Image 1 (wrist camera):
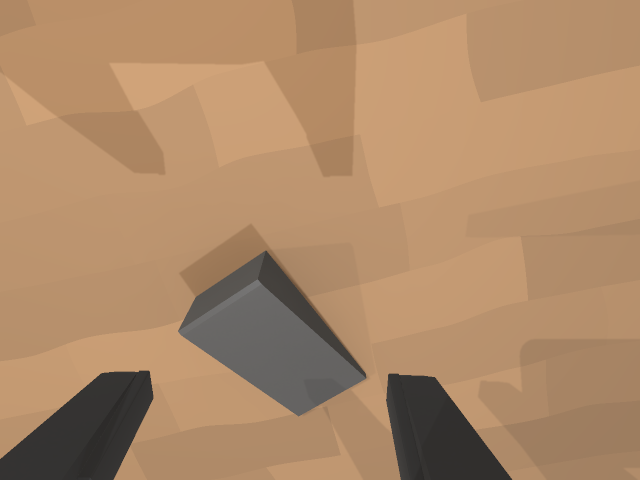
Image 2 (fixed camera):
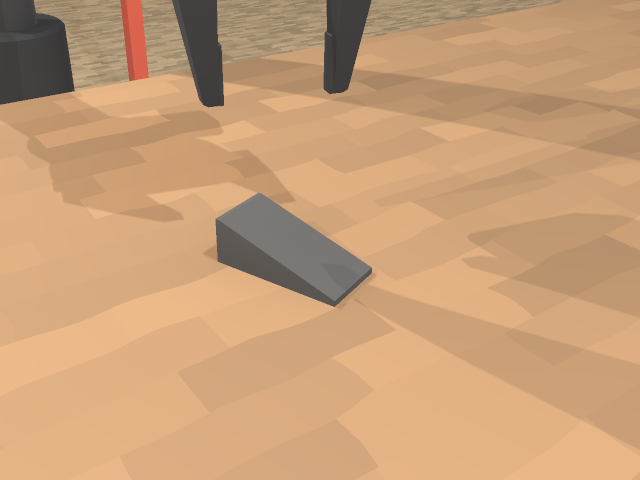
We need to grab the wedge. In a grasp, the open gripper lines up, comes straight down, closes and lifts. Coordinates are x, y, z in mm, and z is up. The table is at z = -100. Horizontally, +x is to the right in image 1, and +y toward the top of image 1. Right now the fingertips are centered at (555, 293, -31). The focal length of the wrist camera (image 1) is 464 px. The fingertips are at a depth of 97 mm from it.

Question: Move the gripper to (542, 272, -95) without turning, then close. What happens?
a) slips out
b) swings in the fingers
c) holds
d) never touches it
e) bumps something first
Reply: c

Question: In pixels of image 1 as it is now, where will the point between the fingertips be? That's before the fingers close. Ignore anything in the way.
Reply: (254, 313)

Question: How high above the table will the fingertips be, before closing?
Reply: 5 mm

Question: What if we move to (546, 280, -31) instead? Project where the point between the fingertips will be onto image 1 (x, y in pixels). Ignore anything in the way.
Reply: (229, 434)
